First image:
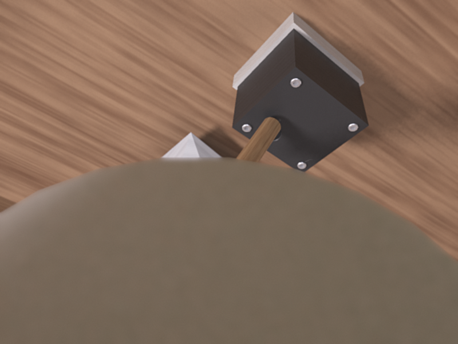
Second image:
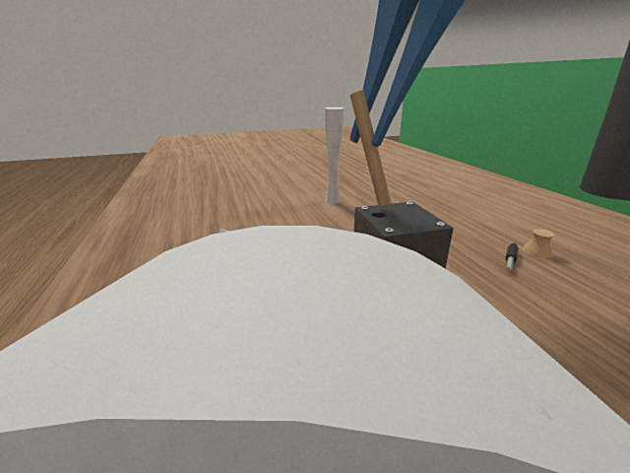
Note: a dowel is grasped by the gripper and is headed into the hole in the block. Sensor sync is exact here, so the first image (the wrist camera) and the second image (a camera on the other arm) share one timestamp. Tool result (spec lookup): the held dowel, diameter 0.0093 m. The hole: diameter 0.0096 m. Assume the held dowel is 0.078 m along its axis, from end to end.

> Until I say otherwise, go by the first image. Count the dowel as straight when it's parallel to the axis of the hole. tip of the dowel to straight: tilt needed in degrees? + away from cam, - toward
-2°

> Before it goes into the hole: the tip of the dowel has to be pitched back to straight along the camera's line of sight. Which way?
Toward the lens

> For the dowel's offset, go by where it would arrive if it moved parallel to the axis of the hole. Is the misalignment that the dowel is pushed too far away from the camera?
No

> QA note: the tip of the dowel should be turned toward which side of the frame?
Left
